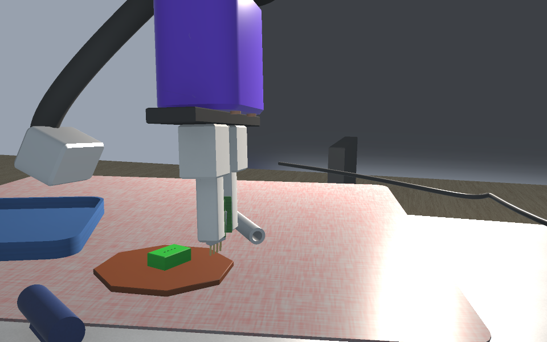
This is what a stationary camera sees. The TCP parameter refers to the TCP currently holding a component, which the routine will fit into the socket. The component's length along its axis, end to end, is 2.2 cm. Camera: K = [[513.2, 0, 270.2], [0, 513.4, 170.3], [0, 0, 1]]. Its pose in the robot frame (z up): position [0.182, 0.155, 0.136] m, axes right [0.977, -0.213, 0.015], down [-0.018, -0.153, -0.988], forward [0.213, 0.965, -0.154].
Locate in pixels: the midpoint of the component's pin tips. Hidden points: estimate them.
(215, 253)
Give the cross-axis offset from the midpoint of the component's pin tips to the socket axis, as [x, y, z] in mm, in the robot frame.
[-22.9, 12.9, 0.0]
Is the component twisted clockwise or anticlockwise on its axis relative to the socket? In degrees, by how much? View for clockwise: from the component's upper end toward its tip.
Unclear from this view: somewhere between 15° clockwise and 14° anticlockwise. I'd look again from closer, or from another side.
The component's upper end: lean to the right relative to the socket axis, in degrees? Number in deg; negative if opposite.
+2
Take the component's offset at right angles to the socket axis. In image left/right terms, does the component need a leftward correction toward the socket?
Yes
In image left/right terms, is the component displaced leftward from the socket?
No
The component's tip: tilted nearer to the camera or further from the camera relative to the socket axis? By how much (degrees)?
8° further
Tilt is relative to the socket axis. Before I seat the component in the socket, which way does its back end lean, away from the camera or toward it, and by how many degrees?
Toward the camera, by 8 degrees.
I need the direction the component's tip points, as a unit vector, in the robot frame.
[-0.02, 0.14, -0.99]
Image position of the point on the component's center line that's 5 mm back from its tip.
(215, 244)
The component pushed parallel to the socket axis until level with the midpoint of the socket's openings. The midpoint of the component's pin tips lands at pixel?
(215, 255)
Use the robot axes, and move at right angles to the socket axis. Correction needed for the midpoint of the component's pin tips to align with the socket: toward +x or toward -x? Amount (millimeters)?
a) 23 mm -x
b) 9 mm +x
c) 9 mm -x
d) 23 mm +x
a
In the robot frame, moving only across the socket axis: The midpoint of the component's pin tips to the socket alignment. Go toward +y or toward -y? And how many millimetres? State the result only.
13 mm +y
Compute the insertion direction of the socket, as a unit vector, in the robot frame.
[0.00, 0.00, -1.00]
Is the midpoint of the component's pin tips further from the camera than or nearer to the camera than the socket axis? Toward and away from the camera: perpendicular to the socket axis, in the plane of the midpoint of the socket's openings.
Nearer
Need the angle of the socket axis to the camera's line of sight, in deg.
73
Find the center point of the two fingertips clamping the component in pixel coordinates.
(219, 234)
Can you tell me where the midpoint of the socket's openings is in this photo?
(169, 250)
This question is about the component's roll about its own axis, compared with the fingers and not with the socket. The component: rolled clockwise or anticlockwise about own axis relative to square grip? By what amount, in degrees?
Unclear from this view: probably between 38° clockwise and 9° clockwise. I'd look again from closer, or from another side.
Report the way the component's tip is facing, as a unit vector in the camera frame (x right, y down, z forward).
[-0.07, 0.96, 0.28]
